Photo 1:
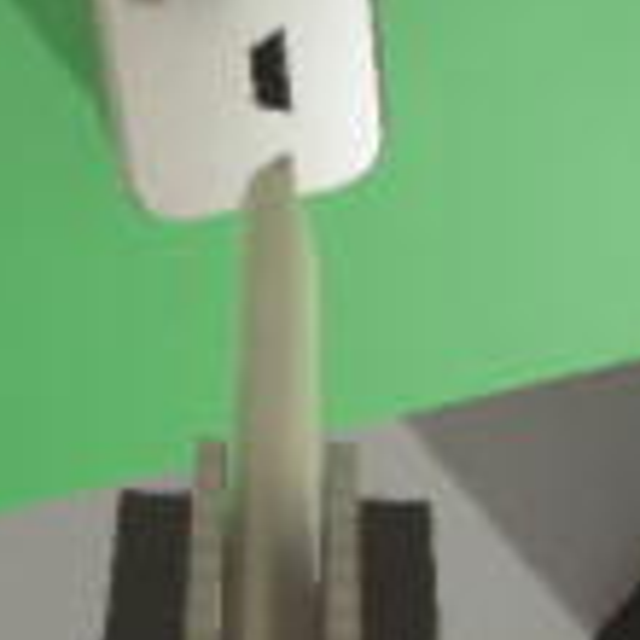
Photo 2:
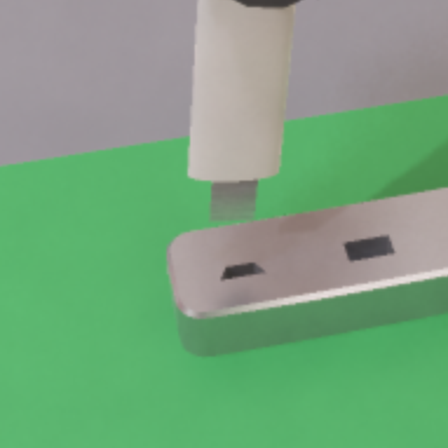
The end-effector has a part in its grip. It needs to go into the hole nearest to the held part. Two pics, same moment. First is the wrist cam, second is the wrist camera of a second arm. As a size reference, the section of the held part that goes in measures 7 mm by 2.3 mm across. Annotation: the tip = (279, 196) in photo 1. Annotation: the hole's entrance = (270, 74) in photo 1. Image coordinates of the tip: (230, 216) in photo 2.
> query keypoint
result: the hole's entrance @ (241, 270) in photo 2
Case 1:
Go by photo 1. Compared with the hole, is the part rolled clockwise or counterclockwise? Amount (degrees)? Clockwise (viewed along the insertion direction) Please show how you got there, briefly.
Across its tip, its midline runs from (261, 197) to (297, 194)
Matched to the hole, that would run from (261, 197) to (297, 194)
So it's rolled about 0°
Answer: 0°

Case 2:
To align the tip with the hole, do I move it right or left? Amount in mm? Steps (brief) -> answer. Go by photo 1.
Tip at (279, 196), hole at (270, 74)
Gap along the axis ≈ 10.8 mm
Pushed straight in, it lands at (239, 94)
Its miss has a component of 35.7 px left
Scale that way ≈ 15.43 px/mm
Offset = 35.7 / 15.43 = 2.3 mm
Answer: right, 2.3 mm

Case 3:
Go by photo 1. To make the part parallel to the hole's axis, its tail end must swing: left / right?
right

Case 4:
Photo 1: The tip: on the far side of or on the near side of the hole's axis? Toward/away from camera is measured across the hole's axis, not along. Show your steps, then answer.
Photo 1: tip at (279, 196), hole at (270, 74)
Photo 2: tip at (230, 216), hole at (241, 270)
Let g be the gap along the axis, d the offset away from photo 1's camera, and s the offset to the right in photo 1
s ≈ -2.3 mm
In photo 1 it looks 7.3 mm out along the axis: 0.63 g + 0.78 d + 0.01 s = 7.3
In photo 2 it looks 8.3 mm out along the axis: 0.62 g - 0.28 d - 0.73 s = 8.3
Solving: g = 10.9 mm, d = 0.6 mm
Answer: far side

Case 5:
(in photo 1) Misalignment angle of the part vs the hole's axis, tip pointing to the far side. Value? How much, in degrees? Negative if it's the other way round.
11
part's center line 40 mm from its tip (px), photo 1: (269, 601)
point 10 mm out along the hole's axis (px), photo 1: (307, 167)
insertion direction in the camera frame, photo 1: [-0.25, -0.56, 0.79]
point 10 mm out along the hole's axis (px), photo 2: (239, 229)
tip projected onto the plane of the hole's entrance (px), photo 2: (232, 261)

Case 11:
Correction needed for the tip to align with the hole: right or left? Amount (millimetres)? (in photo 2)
right, 1.4 mm

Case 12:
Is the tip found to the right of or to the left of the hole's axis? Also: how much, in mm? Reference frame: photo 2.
left, 1.4 mm
